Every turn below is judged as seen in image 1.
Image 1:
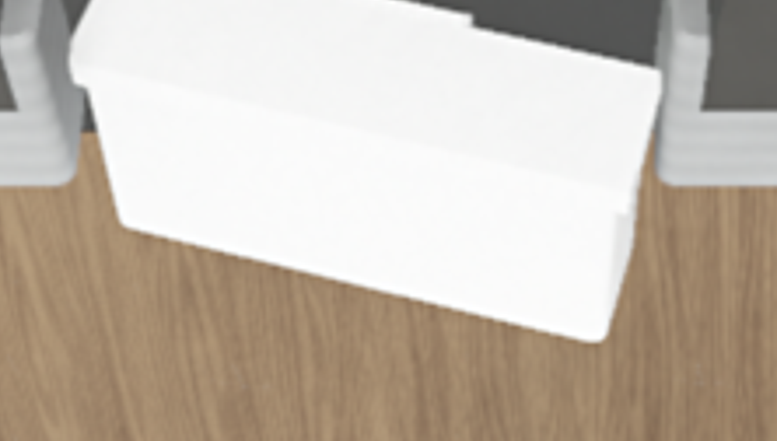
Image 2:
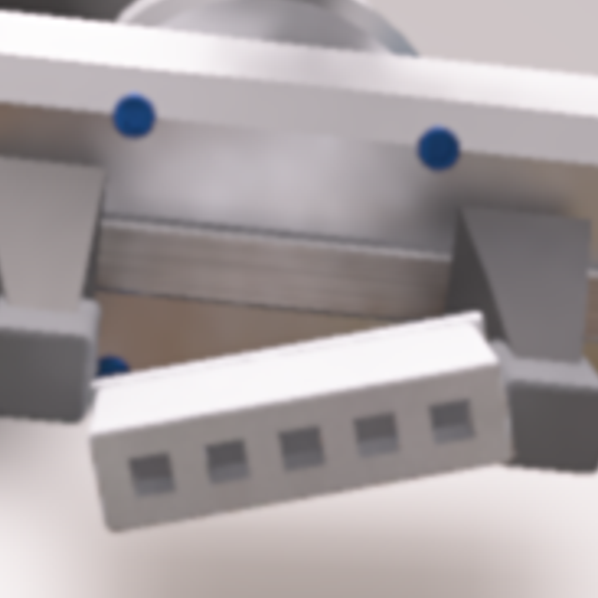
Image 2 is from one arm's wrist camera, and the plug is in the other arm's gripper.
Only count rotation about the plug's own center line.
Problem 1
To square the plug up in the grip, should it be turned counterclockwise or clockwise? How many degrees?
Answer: counterclockwise, 16°
